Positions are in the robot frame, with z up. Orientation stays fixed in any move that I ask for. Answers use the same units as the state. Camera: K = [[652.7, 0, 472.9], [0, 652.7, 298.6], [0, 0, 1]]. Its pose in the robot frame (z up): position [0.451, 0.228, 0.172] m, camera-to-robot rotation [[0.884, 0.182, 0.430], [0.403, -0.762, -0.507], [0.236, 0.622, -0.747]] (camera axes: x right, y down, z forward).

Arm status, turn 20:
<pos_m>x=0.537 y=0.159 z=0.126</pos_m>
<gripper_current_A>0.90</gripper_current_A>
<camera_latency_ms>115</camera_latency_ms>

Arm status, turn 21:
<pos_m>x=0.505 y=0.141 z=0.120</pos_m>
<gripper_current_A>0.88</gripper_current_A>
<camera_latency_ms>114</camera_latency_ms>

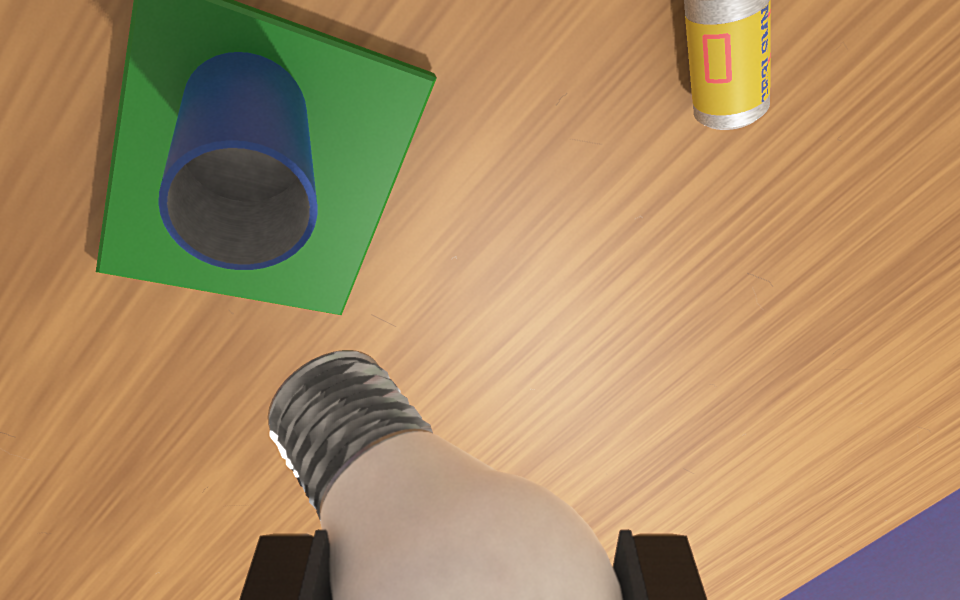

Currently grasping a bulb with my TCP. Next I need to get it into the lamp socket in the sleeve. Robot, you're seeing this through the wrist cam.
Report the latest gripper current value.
0.88 A

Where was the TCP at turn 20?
x=0.537 y=0.159 z=0.126

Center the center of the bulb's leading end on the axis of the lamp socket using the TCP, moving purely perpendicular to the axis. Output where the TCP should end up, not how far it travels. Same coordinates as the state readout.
x=0.482 y=0.166 z=0.120
